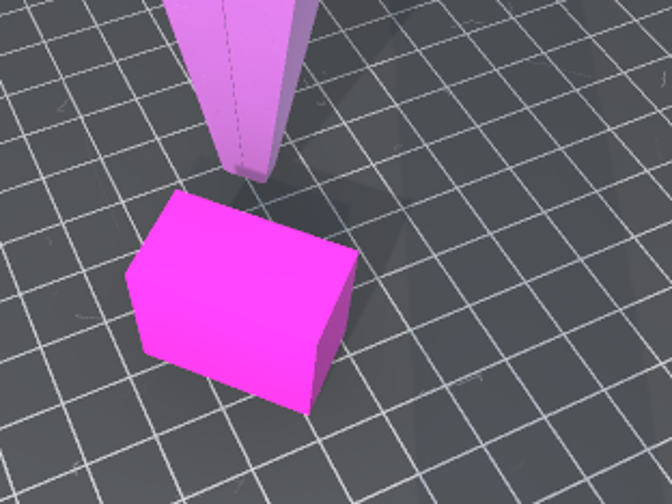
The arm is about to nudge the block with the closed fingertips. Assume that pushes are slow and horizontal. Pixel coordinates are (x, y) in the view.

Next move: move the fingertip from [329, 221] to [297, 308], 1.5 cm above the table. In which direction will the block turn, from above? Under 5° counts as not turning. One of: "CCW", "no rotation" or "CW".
CW
